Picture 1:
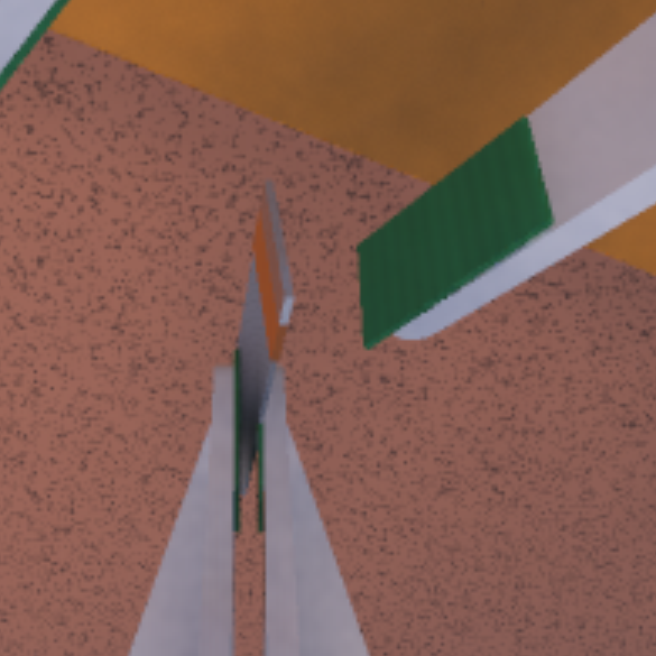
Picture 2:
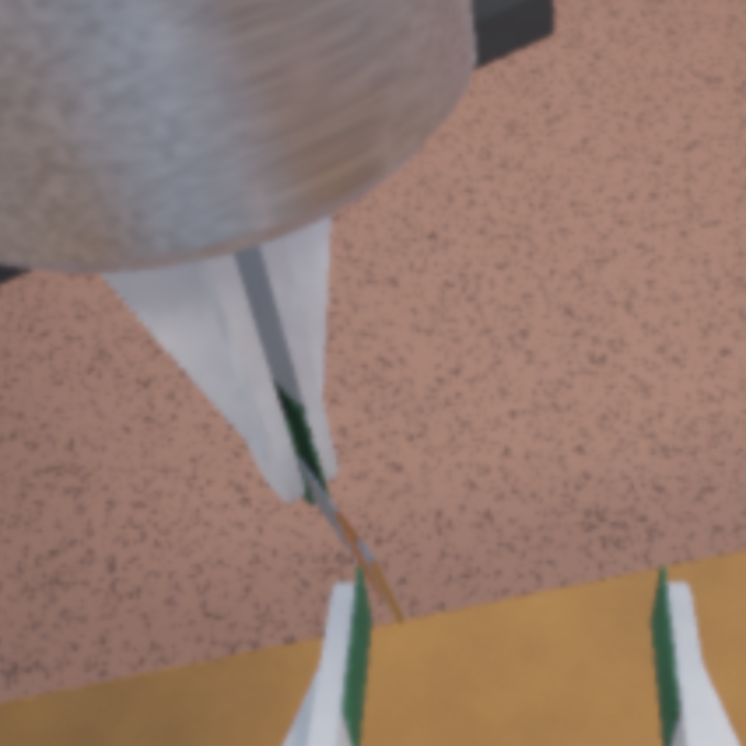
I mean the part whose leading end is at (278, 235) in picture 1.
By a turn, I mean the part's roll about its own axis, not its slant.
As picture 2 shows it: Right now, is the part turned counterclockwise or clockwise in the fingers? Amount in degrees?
7° counterclockwise
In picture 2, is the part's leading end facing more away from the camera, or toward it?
Toward
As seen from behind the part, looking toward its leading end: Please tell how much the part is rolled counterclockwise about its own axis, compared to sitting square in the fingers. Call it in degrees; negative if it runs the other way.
-7
